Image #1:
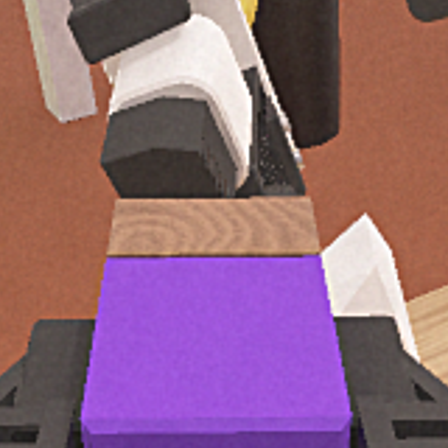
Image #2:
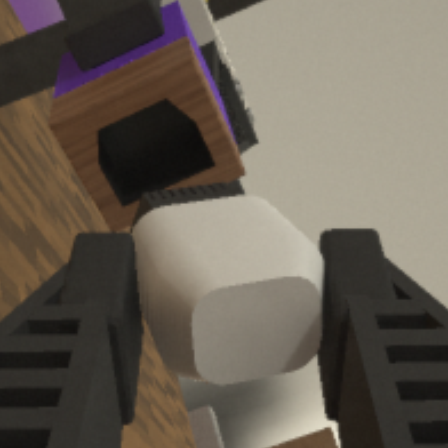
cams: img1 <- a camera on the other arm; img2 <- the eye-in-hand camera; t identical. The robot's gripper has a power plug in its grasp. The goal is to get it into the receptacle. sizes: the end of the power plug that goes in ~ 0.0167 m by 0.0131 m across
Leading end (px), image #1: [171, 199]
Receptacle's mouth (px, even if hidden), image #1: [214, 294]
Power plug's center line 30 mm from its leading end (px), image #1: [189, 75]
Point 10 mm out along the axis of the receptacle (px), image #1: [213, 252]
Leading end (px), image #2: [187, 230]
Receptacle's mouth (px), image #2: [150, 151]
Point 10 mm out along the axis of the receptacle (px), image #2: [153, 177]
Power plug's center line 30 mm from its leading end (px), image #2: [248, 316]
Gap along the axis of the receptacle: 20.0 mm
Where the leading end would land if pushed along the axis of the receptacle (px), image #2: [178, 174]
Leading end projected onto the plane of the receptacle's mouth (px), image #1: [166, 277]
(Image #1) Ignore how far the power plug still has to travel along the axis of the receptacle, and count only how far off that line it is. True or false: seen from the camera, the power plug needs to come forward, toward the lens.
False
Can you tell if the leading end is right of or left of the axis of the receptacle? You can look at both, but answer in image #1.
Left
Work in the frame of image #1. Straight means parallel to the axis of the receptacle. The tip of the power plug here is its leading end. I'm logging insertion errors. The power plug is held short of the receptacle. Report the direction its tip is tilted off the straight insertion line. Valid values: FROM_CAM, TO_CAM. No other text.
FROM_CAM
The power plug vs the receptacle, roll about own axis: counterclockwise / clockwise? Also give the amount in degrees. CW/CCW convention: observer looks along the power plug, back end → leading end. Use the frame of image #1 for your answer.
Clockwise, 21°
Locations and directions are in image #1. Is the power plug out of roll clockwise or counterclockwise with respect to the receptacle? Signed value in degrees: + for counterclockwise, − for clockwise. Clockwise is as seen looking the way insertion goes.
-21
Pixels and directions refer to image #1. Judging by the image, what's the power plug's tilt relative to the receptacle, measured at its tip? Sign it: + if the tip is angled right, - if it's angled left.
-3°
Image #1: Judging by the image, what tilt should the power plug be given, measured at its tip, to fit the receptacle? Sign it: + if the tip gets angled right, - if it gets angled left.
3°
